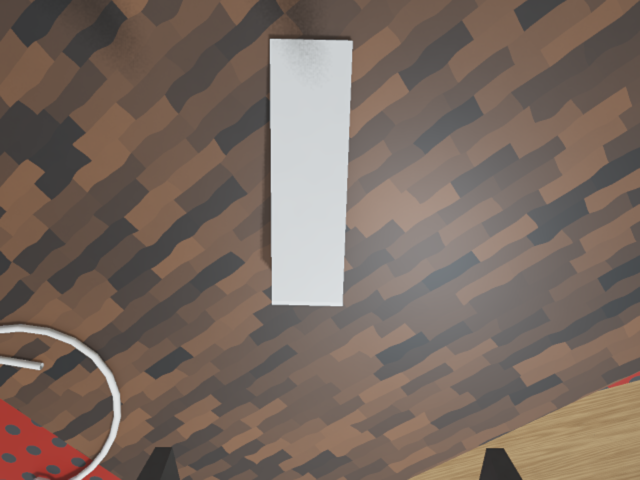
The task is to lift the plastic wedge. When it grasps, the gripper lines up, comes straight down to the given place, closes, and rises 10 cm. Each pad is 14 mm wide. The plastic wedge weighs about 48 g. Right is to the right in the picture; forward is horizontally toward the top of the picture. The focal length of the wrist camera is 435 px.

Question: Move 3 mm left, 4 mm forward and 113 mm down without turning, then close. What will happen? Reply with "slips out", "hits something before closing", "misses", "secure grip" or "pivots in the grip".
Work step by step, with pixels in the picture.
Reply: Open fingertips: (248, 227) and (391, 226)
Their height above the table: 25 mm
Way in: clear.
Between the pads: nothing. They close 6 mm short of it.
Answer: misses

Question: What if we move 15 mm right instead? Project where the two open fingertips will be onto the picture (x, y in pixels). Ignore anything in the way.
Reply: (251, 471) and (555, 472)

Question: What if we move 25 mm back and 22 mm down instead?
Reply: (215, 456) and (439, 457)

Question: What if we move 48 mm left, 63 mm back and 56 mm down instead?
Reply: (123, 444) and (283, 444)

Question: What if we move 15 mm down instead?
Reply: (197, 412) and (460, 412)
